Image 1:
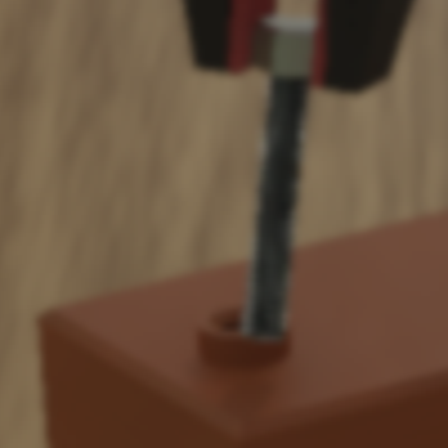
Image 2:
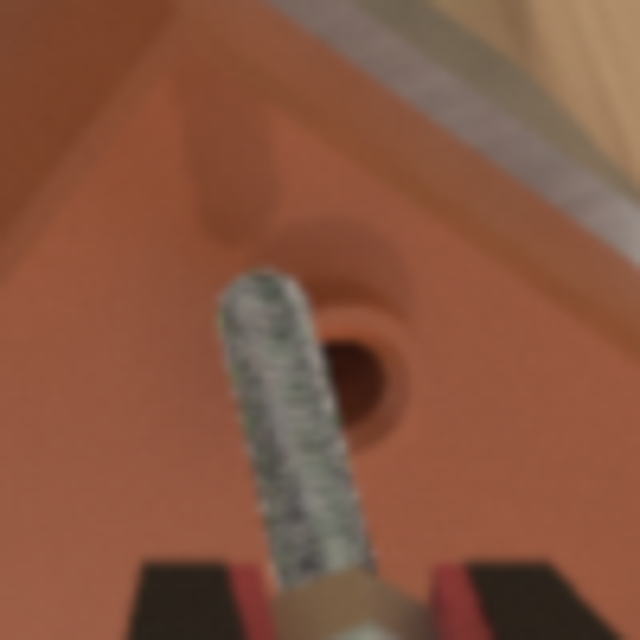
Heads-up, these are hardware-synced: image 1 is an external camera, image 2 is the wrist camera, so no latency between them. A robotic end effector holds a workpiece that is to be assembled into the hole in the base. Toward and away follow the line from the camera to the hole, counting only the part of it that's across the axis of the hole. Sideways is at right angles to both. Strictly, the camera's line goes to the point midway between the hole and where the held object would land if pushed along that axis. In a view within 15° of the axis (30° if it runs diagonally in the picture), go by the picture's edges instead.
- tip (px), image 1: (263, 336)
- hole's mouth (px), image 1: (242, 319)
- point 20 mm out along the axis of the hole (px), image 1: (233, 146)
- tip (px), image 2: (260, 306)
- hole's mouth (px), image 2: (342, 391)
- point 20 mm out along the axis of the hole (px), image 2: (445, 559)
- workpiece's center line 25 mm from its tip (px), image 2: (328, 585)
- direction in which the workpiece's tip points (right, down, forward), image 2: [0.00, -0.37, 0.93]
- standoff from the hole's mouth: 1 mm
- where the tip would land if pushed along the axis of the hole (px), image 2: (258, 303)
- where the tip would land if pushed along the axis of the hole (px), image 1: (263, 340)

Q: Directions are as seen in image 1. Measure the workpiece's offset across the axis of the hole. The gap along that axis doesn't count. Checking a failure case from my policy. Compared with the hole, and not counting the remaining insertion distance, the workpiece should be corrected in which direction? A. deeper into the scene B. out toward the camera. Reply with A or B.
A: A

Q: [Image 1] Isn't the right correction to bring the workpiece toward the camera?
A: No

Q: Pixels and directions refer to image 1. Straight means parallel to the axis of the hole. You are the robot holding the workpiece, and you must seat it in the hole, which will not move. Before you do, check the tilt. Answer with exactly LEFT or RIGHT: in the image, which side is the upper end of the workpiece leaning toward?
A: RIGHT

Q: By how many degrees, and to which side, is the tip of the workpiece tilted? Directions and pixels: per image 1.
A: 9° to the left

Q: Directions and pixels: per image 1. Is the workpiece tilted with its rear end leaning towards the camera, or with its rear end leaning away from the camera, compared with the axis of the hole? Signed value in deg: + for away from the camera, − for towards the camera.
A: 6

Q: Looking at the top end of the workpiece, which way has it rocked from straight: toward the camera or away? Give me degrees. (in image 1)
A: Away from the camera, 6°

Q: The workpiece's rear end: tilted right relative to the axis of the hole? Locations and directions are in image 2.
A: no

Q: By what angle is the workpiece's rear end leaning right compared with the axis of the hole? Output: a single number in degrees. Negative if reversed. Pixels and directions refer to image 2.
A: -9
